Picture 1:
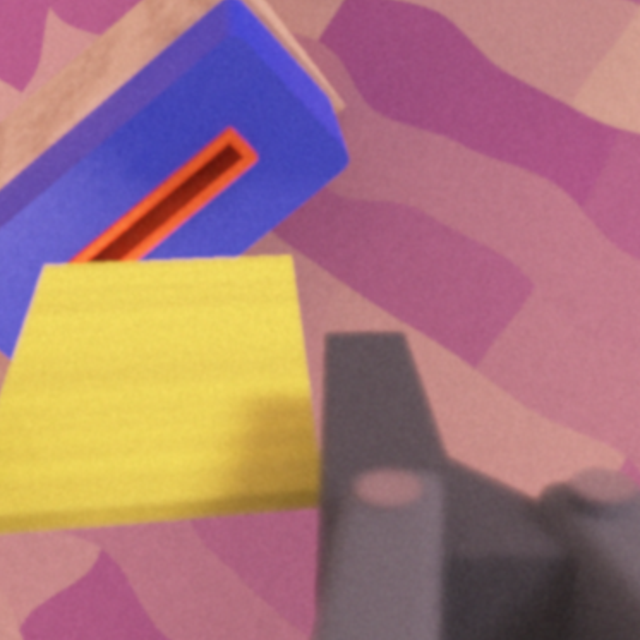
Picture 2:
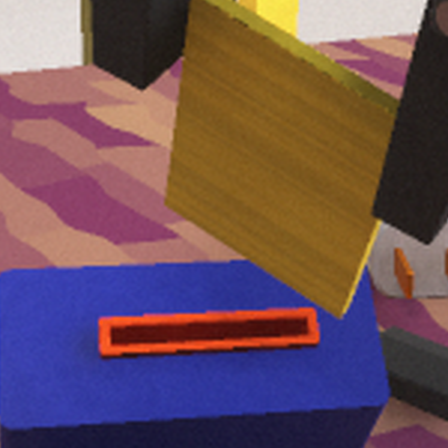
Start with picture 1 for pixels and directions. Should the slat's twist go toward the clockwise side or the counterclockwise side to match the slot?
counterclockwise

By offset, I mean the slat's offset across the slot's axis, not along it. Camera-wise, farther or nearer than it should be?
Nearer

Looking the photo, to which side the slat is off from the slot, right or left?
Right

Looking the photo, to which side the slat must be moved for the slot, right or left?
Left

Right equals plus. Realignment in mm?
-2.8 mm
